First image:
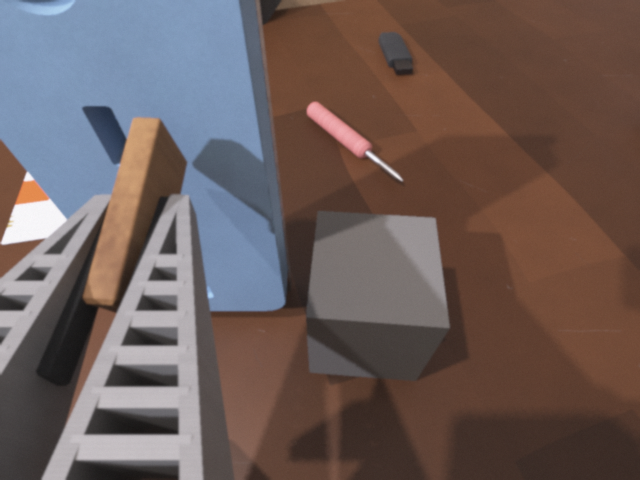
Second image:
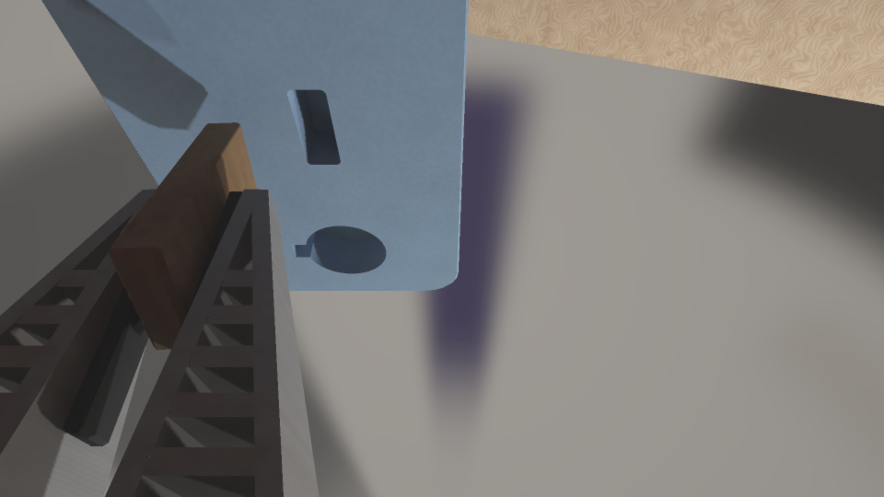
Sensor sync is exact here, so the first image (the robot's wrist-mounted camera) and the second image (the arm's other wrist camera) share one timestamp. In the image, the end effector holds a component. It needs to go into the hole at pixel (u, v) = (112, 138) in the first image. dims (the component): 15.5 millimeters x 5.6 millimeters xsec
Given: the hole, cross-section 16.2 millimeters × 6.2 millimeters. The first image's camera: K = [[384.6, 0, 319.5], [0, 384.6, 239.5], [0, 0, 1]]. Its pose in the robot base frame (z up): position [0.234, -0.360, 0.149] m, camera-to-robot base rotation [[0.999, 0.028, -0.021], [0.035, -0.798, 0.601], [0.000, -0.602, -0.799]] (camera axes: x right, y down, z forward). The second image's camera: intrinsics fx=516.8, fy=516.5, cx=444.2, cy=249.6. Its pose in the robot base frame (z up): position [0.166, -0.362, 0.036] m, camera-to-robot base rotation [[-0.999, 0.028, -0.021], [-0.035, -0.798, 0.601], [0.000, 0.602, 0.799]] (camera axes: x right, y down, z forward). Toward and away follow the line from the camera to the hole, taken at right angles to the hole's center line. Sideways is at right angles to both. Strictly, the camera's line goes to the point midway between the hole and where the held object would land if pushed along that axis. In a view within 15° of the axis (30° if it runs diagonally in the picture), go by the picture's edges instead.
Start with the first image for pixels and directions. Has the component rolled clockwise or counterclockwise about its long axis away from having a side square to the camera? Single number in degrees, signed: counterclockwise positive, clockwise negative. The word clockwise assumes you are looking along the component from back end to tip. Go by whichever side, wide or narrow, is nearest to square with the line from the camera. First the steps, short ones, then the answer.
Across its tip, its midline runs from (153, 138) to (173, 139)
Square to the camera, that would run from (152, 136) to (173, 142)
So it's rolled about 28° counterclockwise
=> 28

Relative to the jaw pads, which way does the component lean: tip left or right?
Right

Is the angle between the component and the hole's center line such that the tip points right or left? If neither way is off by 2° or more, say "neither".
Left

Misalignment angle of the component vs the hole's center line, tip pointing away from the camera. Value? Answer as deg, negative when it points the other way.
-16

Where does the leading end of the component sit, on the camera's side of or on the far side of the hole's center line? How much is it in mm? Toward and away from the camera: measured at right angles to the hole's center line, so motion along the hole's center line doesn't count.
Camera's side, 10.9 mm
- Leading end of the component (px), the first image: (163, 139)
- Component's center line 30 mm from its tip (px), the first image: (129, 280)
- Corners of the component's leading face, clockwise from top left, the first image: (137, 116), (159, 118), (184, 158), (166, 157)
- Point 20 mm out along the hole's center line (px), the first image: (78, 205)
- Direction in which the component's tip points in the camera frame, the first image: [0.07, -0.94, 0.34]
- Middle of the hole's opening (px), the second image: (315, 130)
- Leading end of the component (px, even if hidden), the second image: (235, 164)
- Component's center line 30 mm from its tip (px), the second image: (172, 275)
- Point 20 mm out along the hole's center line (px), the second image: (295, 219)
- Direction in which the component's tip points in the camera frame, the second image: [-0.07, -0.59, 0.80]
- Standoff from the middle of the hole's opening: 4.8 mm
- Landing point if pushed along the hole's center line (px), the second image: (242, 145)
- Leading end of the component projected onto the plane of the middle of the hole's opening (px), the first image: (168, 125)
